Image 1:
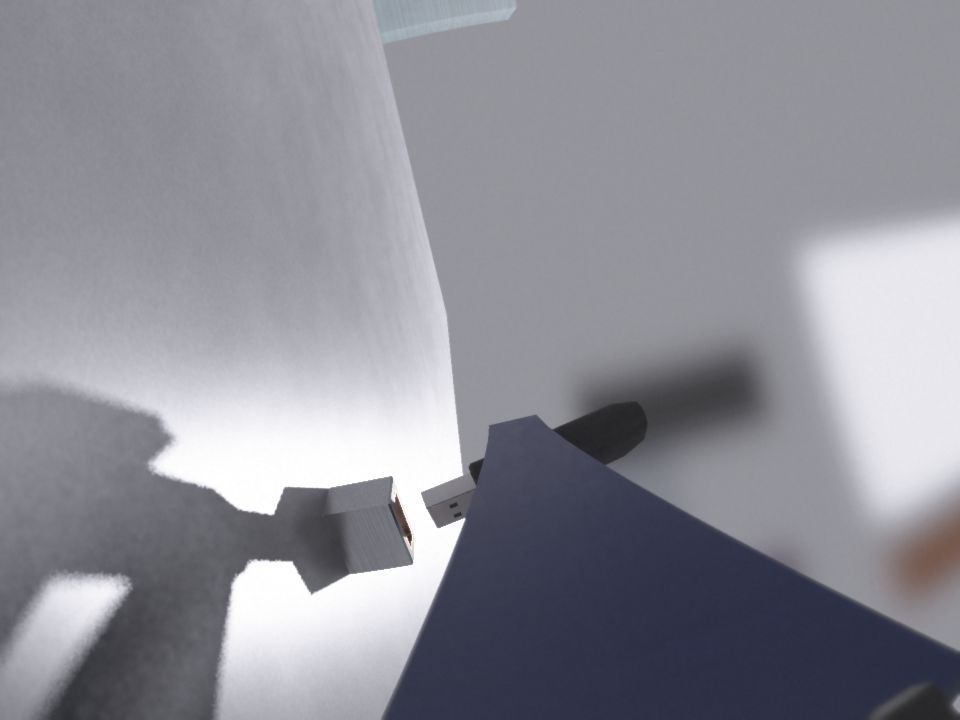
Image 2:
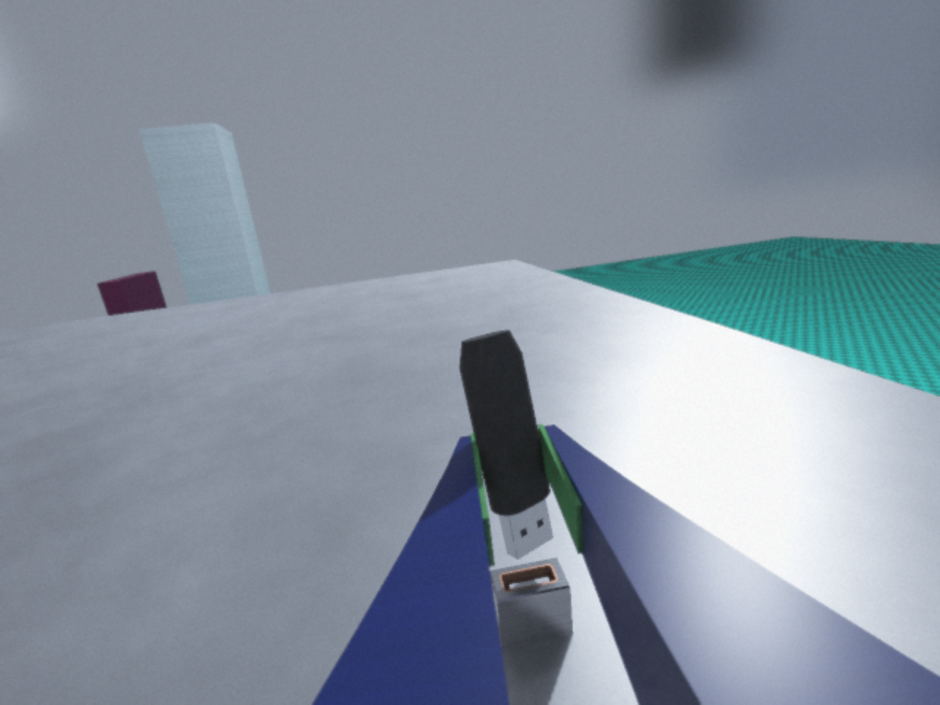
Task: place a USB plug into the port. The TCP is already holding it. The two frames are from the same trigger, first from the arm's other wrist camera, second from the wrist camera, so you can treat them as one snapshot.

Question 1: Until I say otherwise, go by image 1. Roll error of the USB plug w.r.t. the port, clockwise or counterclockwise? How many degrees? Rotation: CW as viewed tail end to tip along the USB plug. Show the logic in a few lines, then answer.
Across its tip, its midline runs from x=425, y=503 to x=432, y=519
Matched to the port, that would run from x=427, y=505 to x=430, y=517
So it's rolled about 26° counterclockwise
Final answer: counterclockwise, 26°
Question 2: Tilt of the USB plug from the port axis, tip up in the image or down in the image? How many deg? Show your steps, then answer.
Tip at x=428, y=511
50 mm back along its center line: x=624, y=427
If it were straight, that would be at x=643, y=460
The difference has a component of 38.1 px up in the image
At about 4.24 px/mm, that's 38.1 / 4.24 = 9.0 mm
Its tail end leans asin(9.0 / 50) = 10° that way, so its tip points down in the image
Final answer: down, 10°
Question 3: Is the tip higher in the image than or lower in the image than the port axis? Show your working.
Tip at x=428, y=511, port at x=403, y=520
Gap along the axis ≈ 5.1 mm
Pushed straight in, it lands at x=406, y=515
Its miss has a component of 4.3 px up in the image
Scale that way ≈ 4.47 px/mm
Offset = 4.3 / 4.47 = 1.0 mm
Final answer: higher
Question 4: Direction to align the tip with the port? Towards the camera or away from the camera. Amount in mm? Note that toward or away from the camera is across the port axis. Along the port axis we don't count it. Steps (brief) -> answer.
Image 1: tip at x=428, y=511, port at x=403, y=520
Image 2: tip at x=530, y=546, port at x=528, y=577
Let g be the gap along the axis, d the offset away from image 1's camera, and s the offset downward in image 1
s ≈ -1.0 mm
In image 1 it looks 6.0 mm out along the axis: 0.98 g + 0.21 d = 6.0
In image 2 it looks 7.0 mm out along the axis: 0.73 g + 0.61 d - 0.31 s = 7.0
Solving: g = 5.1 mm, d = 4.9 mm
Final answer: towards, 4.9 mm
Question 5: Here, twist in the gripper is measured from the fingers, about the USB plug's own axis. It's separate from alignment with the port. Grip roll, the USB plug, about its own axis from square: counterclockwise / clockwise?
counterclockwise
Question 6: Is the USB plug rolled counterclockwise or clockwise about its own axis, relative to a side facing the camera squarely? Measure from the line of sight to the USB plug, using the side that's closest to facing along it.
clockwise
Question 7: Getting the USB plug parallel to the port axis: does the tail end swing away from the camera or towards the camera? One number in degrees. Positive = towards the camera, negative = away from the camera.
6
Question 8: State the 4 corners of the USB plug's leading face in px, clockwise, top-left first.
x=419, y=491, x=431, y=513, x=437, y=529, x=426, y=508
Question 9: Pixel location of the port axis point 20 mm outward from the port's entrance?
x=493, y=502
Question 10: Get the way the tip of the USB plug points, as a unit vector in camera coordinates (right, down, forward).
[-0.92, 0.36, -0.15]
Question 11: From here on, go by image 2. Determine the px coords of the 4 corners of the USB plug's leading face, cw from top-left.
x=506, y=554, x=542, y=532, x=554, y=538, x=517, y=560
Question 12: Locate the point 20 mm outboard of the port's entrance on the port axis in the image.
x=521, y=507
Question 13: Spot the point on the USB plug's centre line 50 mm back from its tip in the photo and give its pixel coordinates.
x=489, y=351
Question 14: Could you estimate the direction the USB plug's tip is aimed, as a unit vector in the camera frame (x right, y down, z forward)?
[0.21, 0.97, 0.12]
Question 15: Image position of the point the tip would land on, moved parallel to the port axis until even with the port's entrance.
x=532, y=562
